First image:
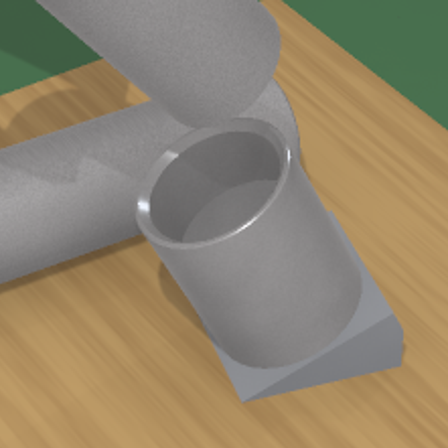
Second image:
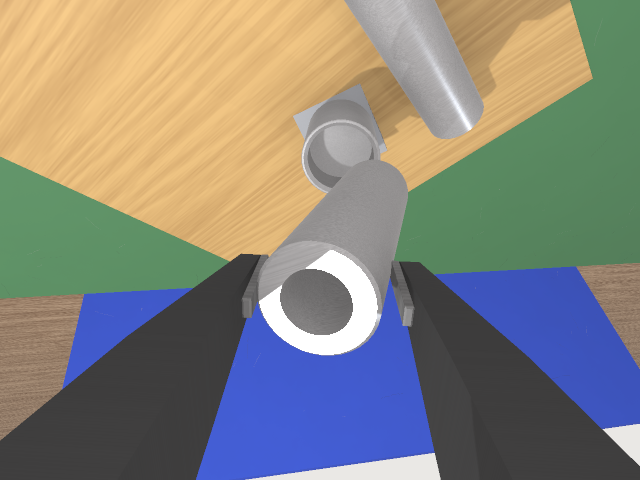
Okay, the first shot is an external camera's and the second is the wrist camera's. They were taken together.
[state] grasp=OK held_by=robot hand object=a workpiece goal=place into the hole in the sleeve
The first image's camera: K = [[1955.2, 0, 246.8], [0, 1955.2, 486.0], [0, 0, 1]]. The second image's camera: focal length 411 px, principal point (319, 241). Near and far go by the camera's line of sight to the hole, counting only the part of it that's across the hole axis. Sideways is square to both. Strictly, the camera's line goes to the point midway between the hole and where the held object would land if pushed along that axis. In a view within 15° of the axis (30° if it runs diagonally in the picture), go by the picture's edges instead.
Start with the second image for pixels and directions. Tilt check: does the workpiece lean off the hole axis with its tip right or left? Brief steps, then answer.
Tip at (373, 193)
50 mm back along its center line: (356, 226)
If it were straight, that would be at (381, 244)
The difference has a component of 23.9 px left
At about 2.5 px/mm, that's 23.9 / 2.5 = 9.6 mm
Its rear end leans asin(9.6 / 50) = 11° that way, so its tip points right
=> right

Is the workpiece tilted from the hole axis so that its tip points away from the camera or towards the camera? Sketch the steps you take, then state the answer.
Tip at (373, 193)
50 mm back along its center line: (356, 226)
If it were straight, that would be at (381, 244)
The difference has a component of 17.6 px towards the camera
At about 2.16 px/mm, that's 17.6 / 2.16 = 8.1 mm
Its rear end leans asin(8.1 / 50) = 9° that way, so its tip points away from the camera
=> away

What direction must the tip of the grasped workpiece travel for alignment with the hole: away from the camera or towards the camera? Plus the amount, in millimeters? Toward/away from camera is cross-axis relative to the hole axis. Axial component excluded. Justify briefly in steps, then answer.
The second image: tip at (373, 193), hole at (340, 159)
The first image: tip at (220, 64), hole at (210, 180)
Let g be the gap along the axis, d the offset away from the second image's camera, and s the offset to the right in the second image
s ≈ 15.4 mm
In the second image it looks 17.1 mm out along the axis: 0.33 g + 0.94 d - 0.1 s = 17.1
In the first image it looks 22.6 mm out along the axis: 0.77 g - 0.23 d + 0.6 s = 22.6
Solving: g = 21.1 mm, d = 12.4 mm
=> 12.4 mm towards

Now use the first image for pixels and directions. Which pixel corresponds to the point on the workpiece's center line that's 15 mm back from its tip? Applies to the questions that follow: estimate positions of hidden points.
(186, 33)

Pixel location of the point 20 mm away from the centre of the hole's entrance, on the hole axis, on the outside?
(176, 126)

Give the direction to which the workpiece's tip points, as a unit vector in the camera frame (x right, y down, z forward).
[0.53, 0.33, 0.78]

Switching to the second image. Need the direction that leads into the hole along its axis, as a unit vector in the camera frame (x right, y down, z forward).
[0.05, -0.50, 0.86]

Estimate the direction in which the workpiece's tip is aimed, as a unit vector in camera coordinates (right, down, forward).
[0.25, -0.36, 0.90]

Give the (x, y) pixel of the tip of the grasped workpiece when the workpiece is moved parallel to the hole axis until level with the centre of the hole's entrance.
(370, 178)

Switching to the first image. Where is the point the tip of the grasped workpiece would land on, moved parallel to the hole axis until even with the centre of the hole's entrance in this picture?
(253, 122)

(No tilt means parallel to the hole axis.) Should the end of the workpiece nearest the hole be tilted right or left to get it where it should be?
left
